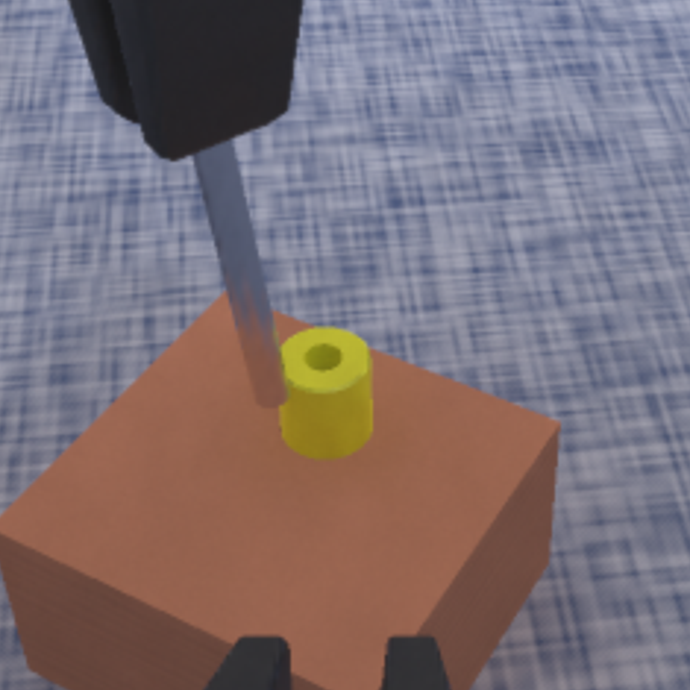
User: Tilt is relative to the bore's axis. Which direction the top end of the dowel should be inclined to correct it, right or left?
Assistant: It should be inclined to the right.

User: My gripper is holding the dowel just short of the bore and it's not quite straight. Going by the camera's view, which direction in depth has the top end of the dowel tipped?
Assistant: Toward the camera

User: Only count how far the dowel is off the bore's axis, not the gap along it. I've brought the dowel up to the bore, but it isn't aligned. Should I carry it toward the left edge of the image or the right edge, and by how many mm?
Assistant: The right edge, 7.2 mm

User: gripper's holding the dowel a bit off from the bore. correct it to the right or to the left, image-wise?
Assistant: to the right

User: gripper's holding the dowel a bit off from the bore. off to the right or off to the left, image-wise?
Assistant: to the left

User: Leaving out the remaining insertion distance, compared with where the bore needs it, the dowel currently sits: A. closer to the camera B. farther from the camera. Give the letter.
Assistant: A

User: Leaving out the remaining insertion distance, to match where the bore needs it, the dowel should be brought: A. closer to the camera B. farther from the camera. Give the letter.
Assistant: B
